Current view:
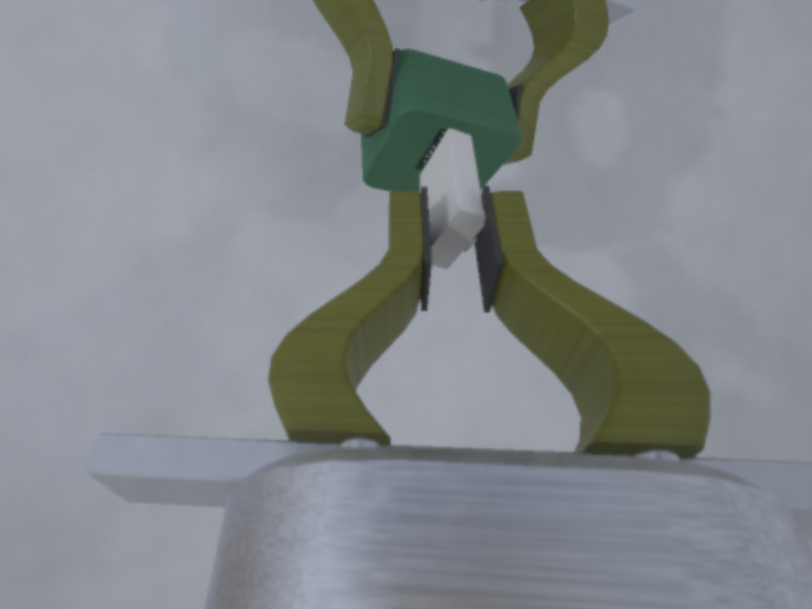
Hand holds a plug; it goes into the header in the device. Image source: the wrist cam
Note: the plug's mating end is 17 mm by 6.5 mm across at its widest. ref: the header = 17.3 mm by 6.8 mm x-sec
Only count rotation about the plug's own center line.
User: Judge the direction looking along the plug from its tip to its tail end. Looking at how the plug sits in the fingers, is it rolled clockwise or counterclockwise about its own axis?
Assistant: counterclockwise
